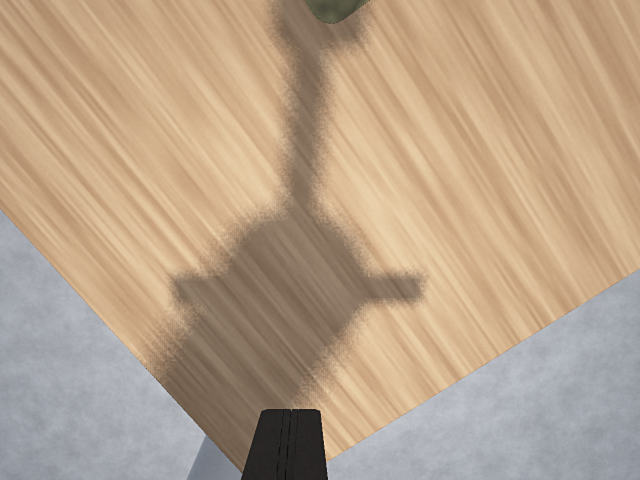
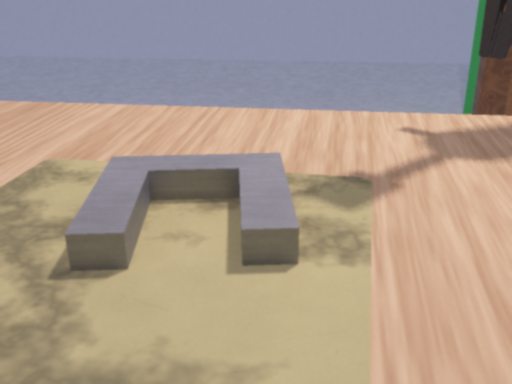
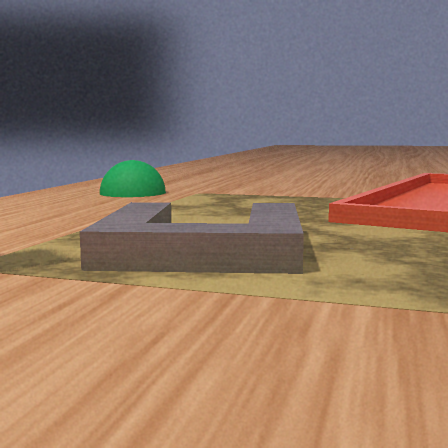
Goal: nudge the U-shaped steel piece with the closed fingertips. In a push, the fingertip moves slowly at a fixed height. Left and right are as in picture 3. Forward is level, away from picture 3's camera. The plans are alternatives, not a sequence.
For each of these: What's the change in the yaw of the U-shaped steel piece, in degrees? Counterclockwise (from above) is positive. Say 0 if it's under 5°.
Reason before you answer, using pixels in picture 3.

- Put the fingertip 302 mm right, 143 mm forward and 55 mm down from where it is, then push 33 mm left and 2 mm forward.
Center of mass: (201, 234)
Path: (323, 228) to (268, 227)
Looking along the push, its line passes 37 mm right of the center of mass.
Pushing on the right turns it counterclockwise.
Answer: 13

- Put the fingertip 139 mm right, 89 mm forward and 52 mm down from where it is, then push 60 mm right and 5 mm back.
Center of mass: (201, 234)
Path: (24, 242) to (139, 243)
Looking along the push, its line passes 27 mm right of the center of mass.
Pushing on the right turns it counterclockwise.
Answer: 13

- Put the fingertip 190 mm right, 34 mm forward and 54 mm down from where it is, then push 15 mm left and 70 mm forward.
Center of mass: (201, 234)
Path: (102, 272) to (101, 239)
Looking along the push, its line passes 54 mm left of the center of mass.
Pushing on the left turns it clockwise.
Answer: -24

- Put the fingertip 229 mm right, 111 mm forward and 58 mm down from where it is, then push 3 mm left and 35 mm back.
Center of mass: (201, 234)
Path: (201, 243) to (193, 258)
The line of the push goes through the center of mass.
That leaves almost no lever to turn it.
Answer: 0

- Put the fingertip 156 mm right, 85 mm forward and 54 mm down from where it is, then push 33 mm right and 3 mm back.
Center of mass: (201, 234)
Path: (55, 246) to (119, 247)
Looking along the push, its line passes 31 mm right of the center of mass.
Pushing on the right turns it counterclockwise.
Answer: 10
